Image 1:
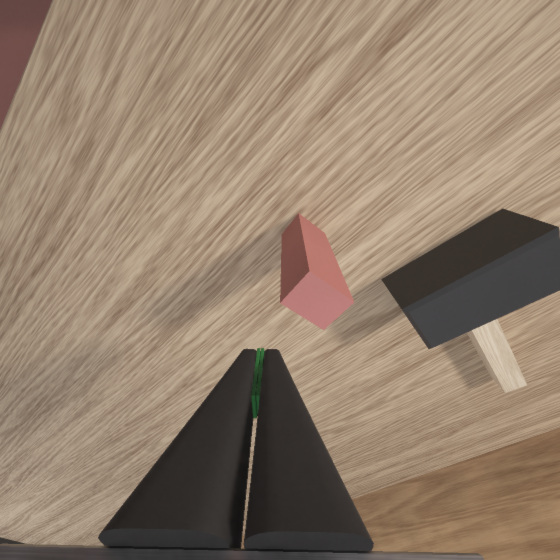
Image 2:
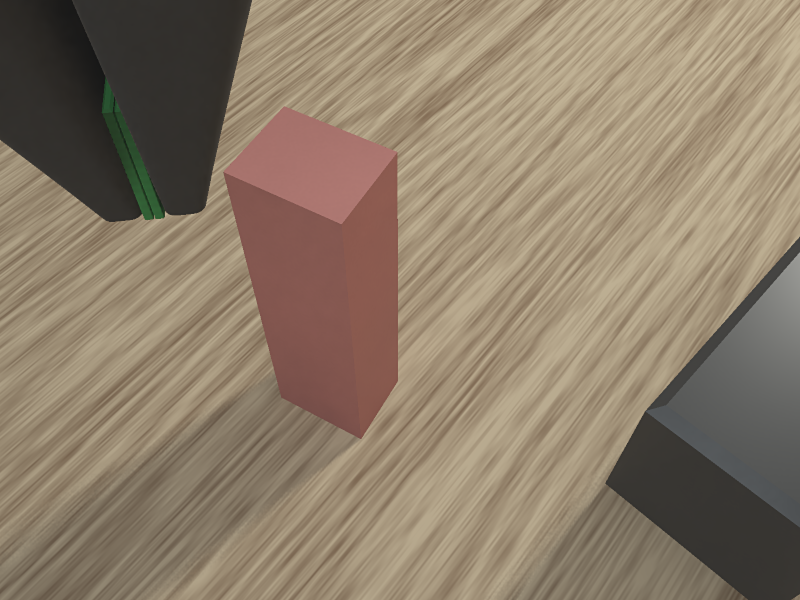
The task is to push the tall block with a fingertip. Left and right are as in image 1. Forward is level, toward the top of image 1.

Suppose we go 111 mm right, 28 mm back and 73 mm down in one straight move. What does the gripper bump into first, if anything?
The mallet
